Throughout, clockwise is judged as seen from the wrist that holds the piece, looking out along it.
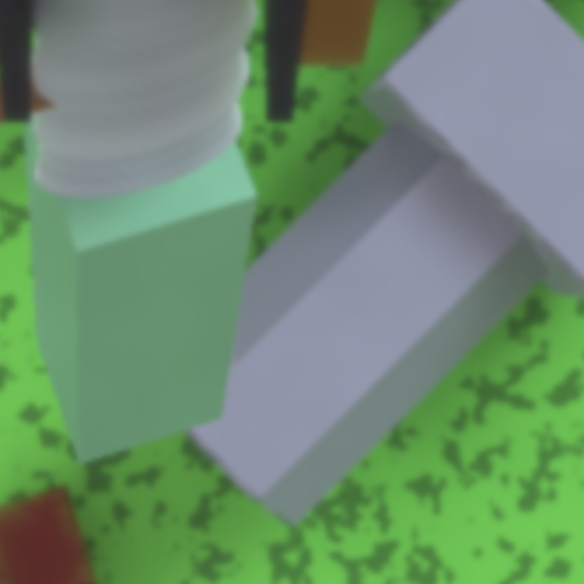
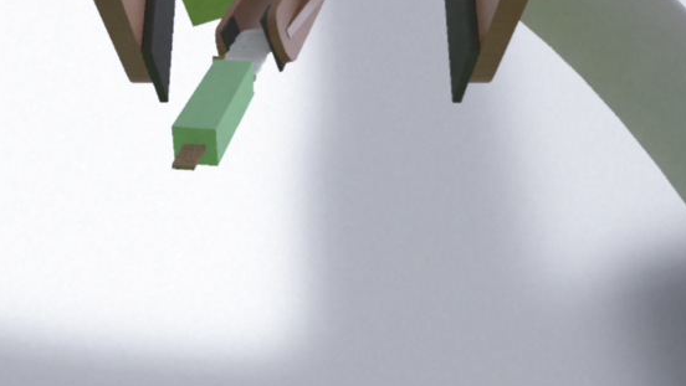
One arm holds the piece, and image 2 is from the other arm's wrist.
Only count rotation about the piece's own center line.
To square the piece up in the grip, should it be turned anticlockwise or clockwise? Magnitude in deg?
19° clockwise
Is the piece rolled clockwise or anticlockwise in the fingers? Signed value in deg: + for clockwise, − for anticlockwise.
-19
